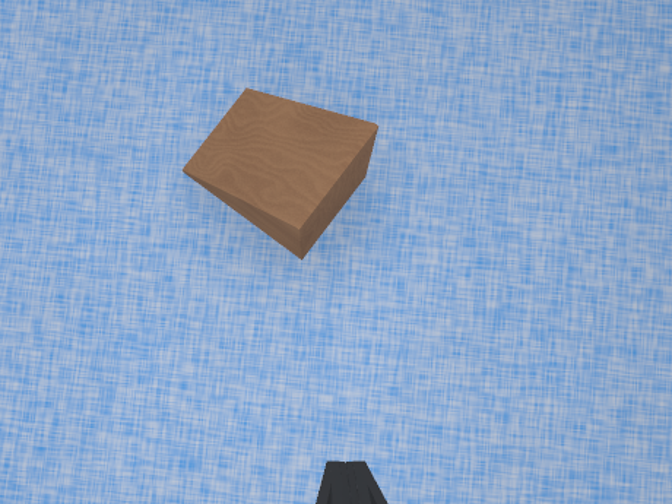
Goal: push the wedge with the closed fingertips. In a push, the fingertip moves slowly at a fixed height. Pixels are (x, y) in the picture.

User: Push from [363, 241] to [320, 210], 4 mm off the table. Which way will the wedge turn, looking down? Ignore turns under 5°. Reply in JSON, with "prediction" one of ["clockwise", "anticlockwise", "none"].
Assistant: {"prediction": "none"}
